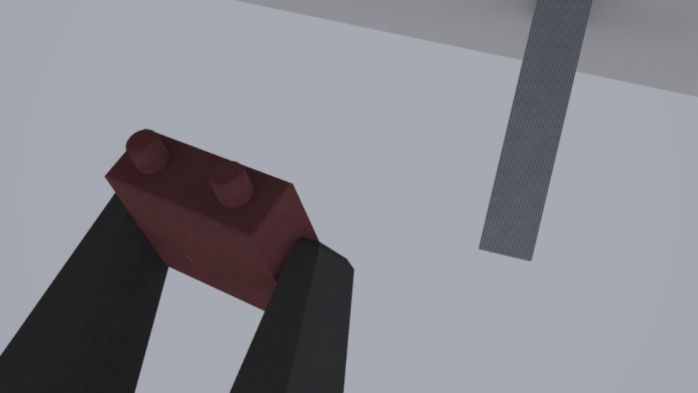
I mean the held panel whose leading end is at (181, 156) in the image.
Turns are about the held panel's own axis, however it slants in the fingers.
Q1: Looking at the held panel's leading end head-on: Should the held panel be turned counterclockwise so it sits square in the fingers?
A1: Yes
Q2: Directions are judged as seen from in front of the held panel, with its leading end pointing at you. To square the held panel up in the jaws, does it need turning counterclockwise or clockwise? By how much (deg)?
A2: Counterclockwise, 6°
